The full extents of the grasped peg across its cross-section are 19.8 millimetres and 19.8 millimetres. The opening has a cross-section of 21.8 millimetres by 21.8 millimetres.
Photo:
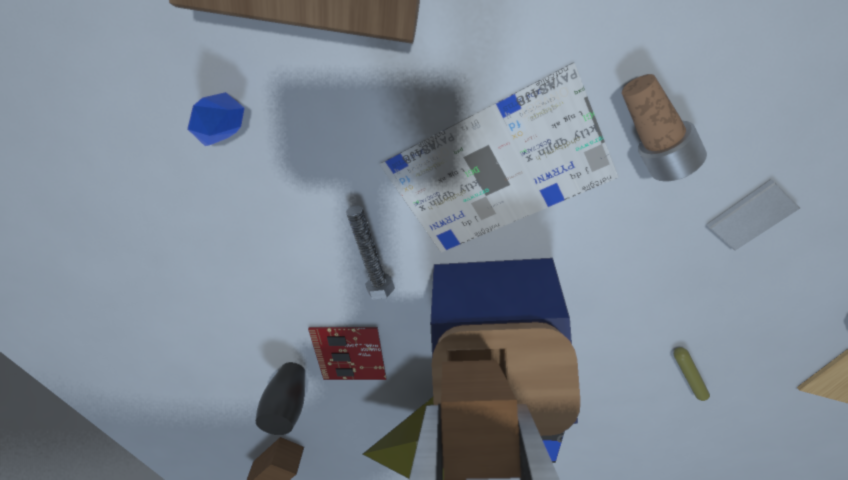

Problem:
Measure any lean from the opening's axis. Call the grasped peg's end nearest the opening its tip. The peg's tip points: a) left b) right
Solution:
a

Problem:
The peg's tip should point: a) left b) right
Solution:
b

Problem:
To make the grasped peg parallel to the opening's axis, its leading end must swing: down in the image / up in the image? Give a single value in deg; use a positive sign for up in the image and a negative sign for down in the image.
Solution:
0

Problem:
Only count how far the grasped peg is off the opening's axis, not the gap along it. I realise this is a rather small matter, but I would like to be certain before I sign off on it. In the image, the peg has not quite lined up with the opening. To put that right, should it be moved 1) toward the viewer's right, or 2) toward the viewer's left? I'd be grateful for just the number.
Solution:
1

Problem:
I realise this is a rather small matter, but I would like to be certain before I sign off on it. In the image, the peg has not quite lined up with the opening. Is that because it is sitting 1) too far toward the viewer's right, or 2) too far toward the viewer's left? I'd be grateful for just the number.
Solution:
2

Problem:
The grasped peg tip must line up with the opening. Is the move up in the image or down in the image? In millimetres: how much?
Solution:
1.3 mm up

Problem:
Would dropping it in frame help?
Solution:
No

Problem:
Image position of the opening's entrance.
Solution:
[478, 378]

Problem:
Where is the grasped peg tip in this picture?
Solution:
[470, 388]

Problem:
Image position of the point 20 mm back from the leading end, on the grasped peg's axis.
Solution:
[474, 406]

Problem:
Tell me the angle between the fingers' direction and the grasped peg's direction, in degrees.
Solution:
20

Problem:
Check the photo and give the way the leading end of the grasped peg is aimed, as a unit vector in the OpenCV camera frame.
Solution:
[0.04, 0.07, 1.00]

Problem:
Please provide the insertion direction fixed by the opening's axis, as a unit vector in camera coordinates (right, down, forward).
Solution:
[0.11, 0.07, 0.99]

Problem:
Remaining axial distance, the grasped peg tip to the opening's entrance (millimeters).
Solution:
Can't tell exactly from nearly end-on: roughly 4 to 23 mm. A side view would help.

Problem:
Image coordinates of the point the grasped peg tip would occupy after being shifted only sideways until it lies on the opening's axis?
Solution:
[478, 385]

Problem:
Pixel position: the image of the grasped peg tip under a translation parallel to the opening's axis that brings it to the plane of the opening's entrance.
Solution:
[470, 382]

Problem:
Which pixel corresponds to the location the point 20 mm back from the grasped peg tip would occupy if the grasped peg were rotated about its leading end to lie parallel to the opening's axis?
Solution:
[469, 406]

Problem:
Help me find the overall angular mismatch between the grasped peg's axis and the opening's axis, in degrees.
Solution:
4
